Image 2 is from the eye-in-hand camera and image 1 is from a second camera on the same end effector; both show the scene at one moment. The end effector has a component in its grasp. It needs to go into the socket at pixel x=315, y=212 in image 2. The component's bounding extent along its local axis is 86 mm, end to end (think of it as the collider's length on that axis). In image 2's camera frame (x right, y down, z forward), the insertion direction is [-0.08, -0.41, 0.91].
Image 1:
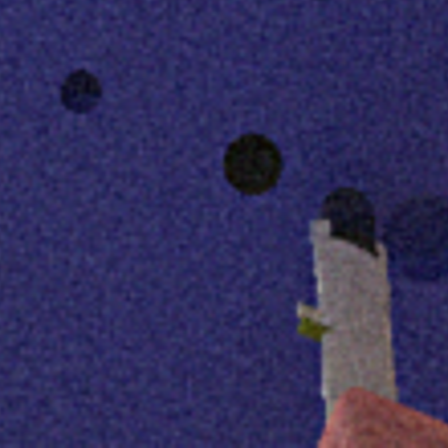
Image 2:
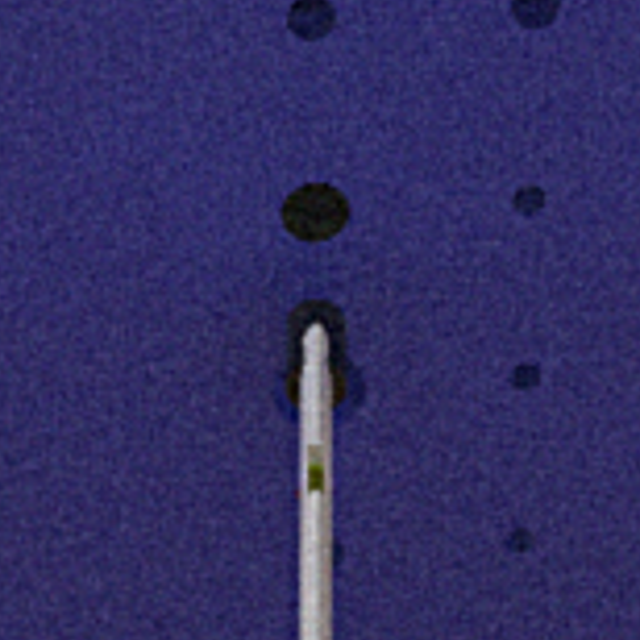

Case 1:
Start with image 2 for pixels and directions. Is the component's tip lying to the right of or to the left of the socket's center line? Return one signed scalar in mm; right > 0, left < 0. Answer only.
-1.2

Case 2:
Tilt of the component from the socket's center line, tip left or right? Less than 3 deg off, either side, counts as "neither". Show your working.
Tip at (316, 322)
30 mm back along its center line: (315, 599)
If it were straight, that would be at (352, 587)
The difference has a component of 38.2 px left
At about 15.48 px/mm, that's 38.2 / 15.48 = 2.5 mm
Its tail end leans asin(2.5 / 30) = 5° that way, so its tip points right
So: Right

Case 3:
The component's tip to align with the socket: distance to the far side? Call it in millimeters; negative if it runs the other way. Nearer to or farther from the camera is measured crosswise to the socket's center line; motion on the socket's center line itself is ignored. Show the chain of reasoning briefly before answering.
Image 2: tip at (316, 322), socket at (315, 212)
Image 1: tip at (346, 212), socket at (252, 164)
Let g be the gap along the axis, d the offset away from image 2's camera, and s the offset to the right in image 2
s ≈ -1.2 mm
In image 2 it looks 8.3 mm out along the axis: 0.52 g + 0.85 d + 0.01 s = 8.3
In image 1 it looks 8.3 mm across the axis (right is positive): 0.97 d + 0.26 s = 8.3
Solving: g = 1.5 mm, d = 8.9 mm
So: -8.9

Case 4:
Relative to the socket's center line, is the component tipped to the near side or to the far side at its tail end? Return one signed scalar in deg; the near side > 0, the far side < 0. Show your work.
If it were straight, the component would be seen about 35° from end-on
It's seen about 36° from end-on
Its tail end leans 36 - 35 = 1° to the far side, so its tip points to the near side
So: -1
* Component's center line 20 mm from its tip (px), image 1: (356, 331)
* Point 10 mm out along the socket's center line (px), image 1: (252, 206)
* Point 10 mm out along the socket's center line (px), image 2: (326, 285)
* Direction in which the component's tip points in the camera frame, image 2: [0.00, -0.44, 0.90]
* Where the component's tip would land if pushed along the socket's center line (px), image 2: (314, 311)
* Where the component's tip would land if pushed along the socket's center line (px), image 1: (345, 206)
